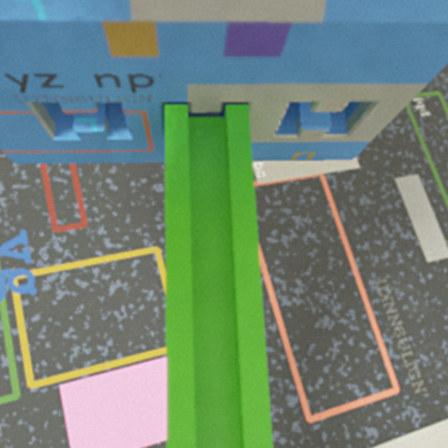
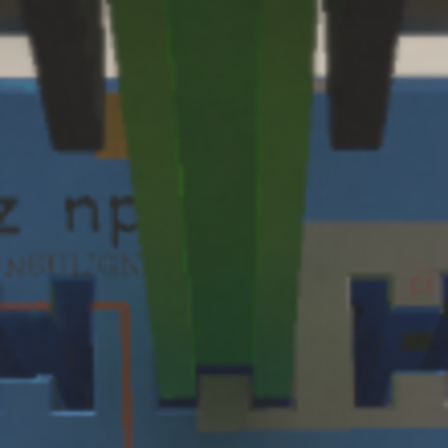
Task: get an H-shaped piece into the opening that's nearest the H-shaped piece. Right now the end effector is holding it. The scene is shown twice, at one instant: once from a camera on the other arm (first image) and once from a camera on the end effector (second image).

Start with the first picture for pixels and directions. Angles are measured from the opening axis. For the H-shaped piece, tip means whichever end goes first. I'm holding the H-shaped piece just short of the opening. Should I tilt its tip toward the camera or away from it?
Toward the camera.
